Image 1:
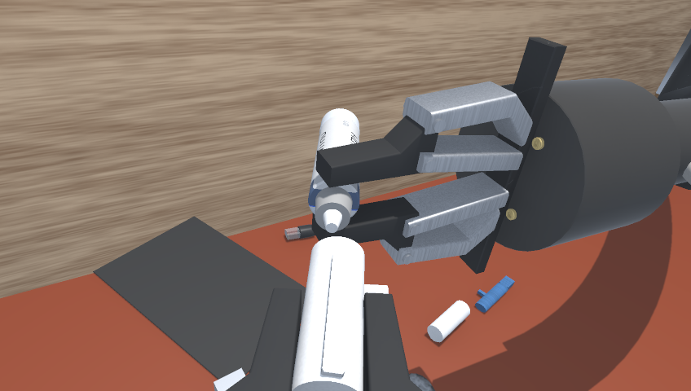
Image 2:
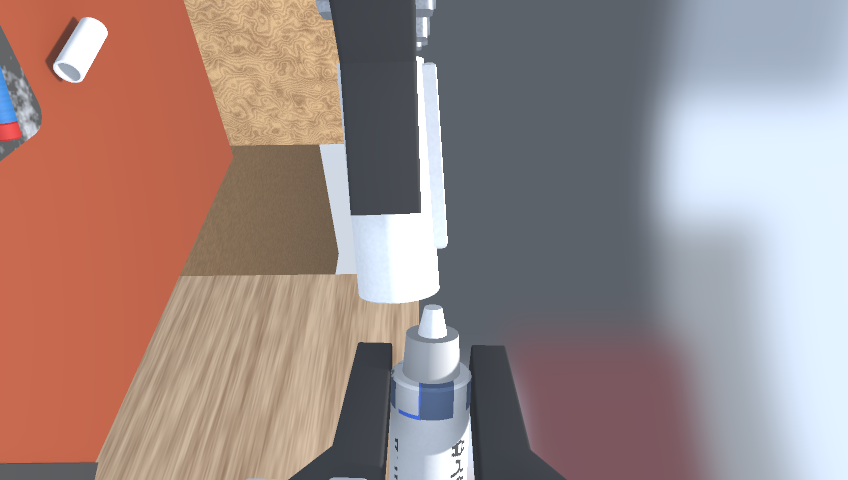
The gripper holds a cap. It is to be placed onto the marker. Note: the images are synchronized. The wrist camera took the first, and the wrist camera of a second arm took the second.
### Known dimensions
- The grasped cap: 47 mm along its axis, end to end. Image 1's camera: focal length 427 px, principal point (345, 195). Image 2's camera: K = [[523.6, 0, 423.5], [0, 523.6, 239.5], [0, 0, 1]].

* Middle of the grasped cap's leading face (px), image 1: (337, 255)
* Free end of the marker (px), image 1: (331, 228)
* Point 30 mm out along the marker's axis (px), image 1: (325, 297)
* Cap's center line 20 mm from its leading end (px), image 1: (333, 306)
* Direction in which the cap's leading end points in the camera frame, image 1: [0.04, -0.62, 0.79]
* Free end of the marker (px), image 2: (433, 307)
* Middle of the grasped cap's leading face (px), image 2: (399, 291)
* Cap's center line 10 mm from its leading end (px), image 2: (395, 245)
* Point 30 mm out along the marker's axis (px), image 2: (437, 169)
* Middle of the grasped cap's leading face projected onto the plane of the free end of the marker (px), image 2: (398, 310)
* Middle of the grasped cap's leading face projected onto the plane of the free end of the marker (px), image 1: (338, 246)

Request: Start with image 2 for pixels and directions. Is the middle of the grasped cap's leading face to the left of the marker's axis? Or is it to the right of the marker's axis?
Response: Left

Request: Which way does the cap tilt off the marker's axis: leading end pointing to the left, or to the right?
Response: Right

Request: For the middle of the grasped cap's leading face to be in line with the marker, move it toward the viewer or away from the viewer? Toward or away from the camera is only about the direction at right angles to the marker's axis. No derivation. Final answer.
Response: Away

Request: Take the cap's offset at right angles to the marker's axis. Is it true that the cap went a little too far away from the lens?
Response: No
